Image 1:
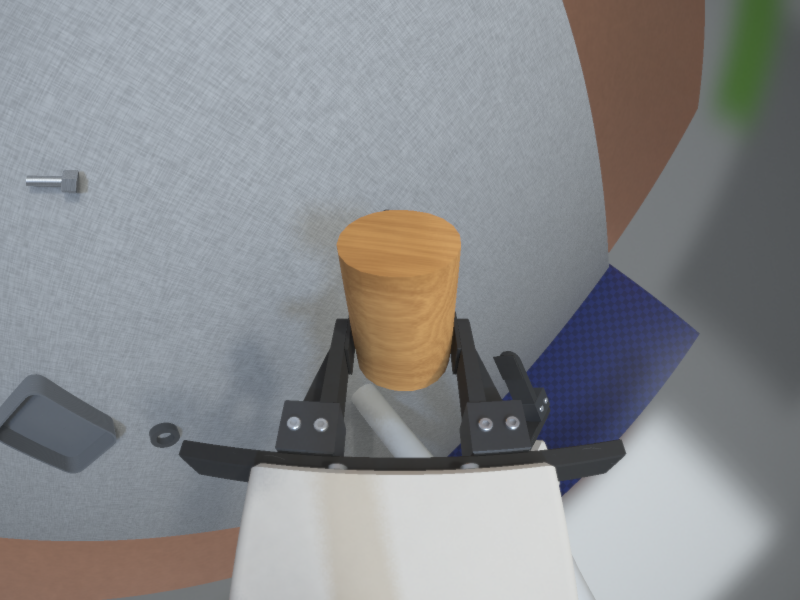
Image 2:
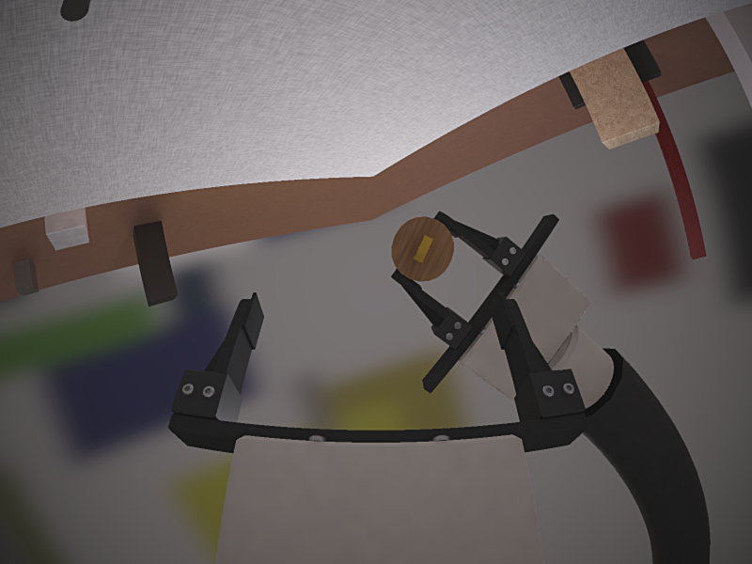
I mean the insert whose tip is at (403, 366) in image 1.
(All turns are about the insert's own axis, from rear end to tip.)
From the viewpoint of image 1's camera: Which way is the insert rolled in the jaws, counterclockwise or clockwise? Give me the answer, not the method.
Clockwise

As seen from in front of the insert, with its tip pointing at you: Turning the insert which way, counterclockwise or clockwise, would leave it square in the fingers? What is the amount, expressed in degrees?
12.3° clockwise

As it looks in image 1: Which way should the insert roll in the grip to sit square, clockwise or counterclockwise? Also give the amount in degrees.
12.3° counterclockwise

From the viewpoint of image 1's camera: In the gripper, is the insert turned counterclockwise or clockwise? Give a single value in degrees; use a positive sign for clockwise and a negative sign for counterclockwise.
+12.3

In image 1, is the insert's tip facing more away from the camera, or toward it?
Away
